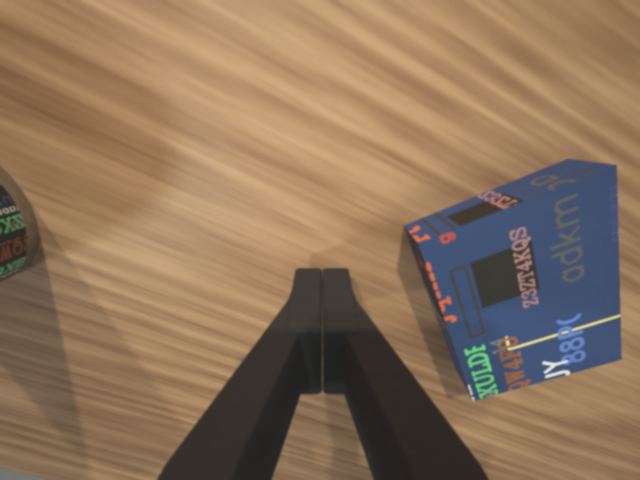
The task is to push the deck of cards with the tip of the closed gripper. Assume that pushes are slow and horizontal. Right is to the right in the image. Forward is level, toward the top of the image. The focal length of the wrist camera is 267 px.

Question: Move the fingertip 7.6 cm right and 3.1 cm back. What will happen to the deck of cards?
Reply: It slides, and turns counterclockwise by about 25° (seen from above).
